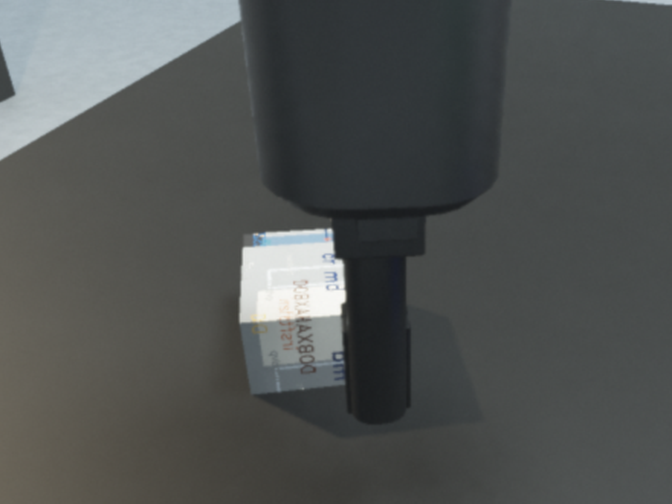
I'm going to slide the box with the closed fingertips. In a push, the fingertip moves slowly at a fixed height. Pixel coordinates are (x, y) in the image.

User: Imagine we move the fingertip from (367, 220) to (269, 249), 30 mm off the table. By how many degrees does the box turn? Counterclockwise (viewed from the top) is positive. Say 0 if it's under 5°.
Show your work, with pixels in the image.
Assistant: In the image, it goes mostly left.
The center of mass is at (311, 304). Projected to the push's height, it's at (309, 284).
The push's line passes above the center of mass.
Pushing left, above the center of mass, turns it counterclockwise.
Answer: 17
